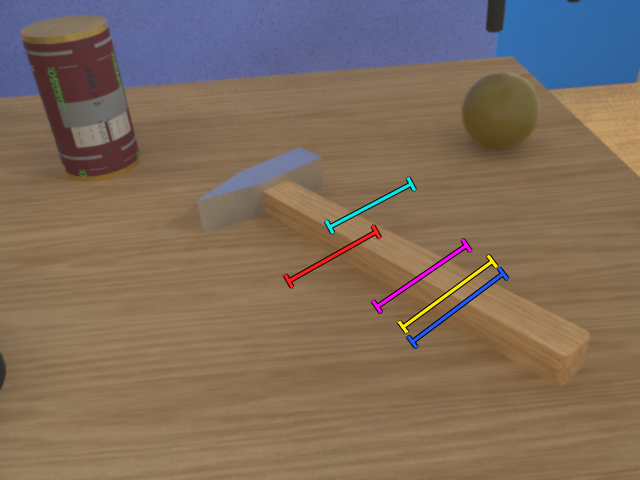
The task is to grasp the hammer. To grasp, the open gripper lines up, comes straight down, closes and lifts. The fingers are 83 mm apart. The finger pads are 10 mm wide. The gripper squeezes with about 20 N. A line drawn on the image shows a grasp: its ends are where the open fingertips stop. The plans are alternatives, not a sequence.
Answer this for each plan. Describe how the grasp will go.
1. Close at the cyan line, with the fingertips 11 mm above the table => A finger hits the hammer on the way in.
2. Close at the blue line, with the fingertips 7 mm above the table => It swings in the fingers, since they grip too far from its center of mass.
